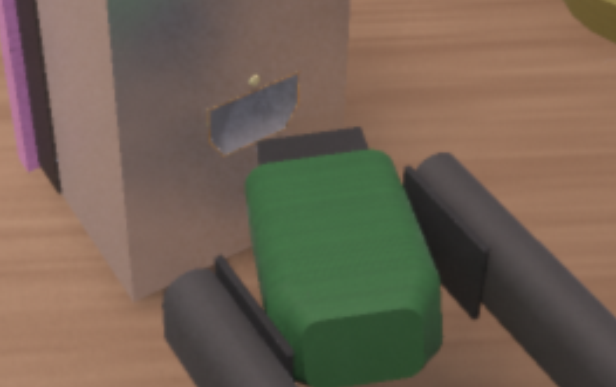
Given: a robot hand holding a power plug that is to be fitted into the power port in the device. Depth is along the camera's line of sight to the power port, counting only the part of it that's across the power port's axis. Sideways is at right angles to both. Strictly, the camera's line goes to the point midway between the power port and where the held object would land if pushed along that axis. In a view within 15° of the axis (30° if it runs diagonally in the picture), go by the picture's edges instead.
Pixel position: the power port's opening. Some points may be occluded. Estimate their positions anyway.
(254, 116)
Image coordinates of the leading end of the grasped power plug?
(311, 163)
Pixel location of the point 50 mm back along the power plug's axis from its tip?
(363, 348)
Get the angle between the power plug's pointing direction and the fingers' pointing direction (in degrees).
30 degrees
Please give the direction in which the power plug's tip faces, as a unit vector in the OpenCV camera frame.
[-0.10, -0.36, 0.93]
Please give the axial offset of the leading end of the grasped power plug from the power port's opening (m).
0.0187 m
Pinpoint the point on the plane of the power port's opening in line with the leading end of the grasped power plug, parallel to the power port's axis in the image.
(253, 98)
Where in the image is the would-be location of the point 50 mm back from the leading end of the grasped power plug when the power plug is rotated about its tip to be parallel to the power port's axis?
(500, 378)
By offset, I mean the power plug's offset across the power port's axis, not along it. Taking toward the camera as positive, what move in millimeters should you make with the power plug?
-4.2 mm
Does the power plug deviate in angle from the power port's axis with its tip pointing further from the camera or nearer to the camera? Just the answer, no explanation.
Further
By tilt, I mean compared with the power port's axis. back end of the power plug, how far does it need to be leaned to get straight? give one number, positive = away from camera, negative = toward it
+27°
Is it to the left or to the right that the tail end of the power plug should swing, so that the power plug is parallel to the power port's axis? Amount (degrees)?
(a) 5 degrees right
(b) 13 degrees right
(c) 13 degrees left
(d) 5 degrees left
b
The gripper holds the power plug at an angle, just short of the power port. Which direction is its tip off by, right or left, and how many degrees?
Right, 13 degrees
